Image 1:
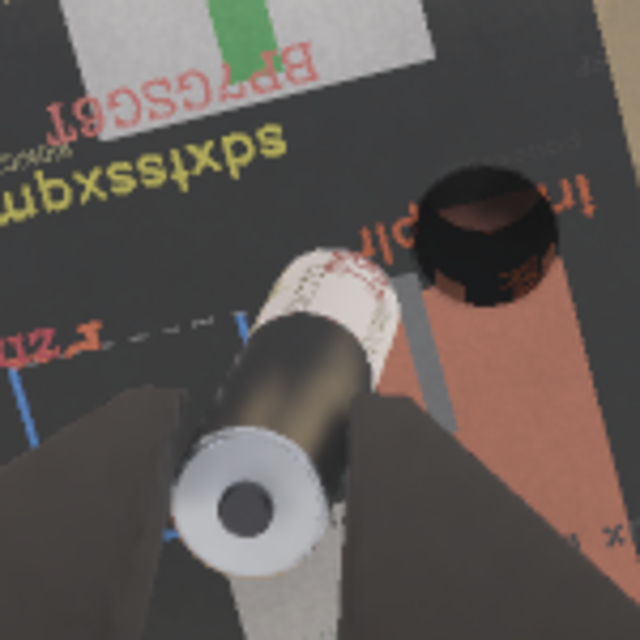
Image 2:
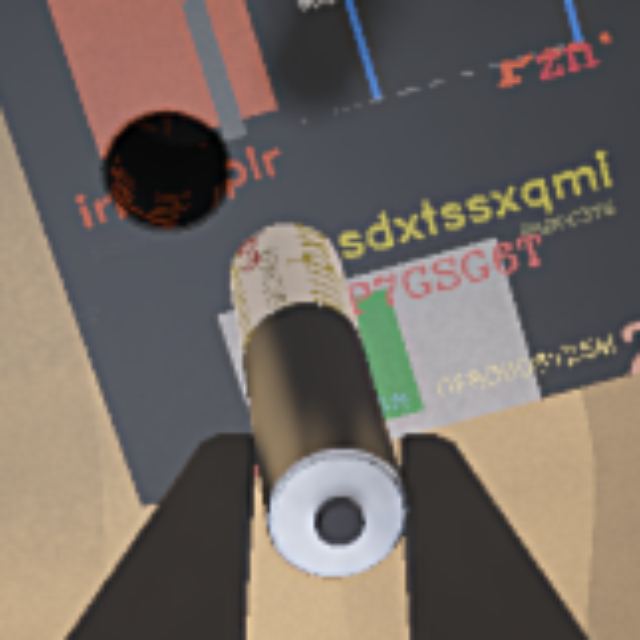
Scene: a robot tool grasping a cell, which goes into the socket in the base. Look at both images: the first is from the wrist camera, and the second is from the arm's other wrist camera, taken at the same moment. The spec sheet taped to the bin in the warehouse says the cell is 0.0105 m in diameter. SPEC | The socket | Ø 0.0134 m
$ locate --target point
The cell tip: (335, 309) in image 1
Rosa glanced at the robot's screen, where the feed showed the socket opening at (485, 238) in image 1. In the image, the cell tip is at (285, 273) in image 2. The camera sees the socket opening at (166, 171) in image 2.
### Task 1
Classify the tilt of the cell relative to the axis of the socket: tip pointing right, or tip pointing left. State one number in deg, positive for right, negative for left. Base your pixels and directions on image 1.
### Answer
+5
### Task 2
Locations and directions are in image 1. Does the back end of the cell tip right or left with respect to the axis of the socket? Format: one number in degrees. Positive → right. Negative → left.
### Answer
-5
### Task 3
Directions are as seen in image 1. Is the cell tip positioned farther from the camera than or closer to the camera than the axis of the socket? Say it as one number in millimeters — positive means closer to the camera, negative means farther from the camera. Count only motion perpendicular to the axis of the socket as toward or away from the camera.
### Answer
+0.5
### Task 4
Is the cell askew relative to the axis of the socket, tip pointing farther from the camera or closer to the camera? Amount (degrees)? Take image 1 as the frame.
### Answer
0°
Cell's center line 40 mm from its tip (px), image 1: (257, 483)
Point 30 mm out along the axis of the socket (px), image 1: (489, 340)
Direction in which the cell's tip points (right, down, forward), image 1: [0.12, -0.21, 0.97]
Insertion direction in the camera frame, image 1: [0.03, -0.22, 0.97]
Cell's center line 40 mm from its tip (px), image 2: (332, 489)
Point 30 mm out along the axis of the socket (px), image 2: (148, 284)
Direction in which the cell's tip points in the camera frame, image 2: [-0.10, -0.26, 0.96]
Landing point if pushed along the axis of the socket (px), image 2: (284, 177)
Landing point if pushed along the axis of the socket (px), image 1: (348, 225)
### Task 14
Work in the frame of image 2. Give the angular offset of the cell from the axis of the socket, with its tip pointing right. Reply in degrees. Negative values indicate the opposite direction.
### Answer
-5
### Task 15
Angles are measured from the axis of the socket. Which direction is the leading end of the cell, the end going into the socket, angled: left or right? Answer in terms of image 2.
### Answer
left
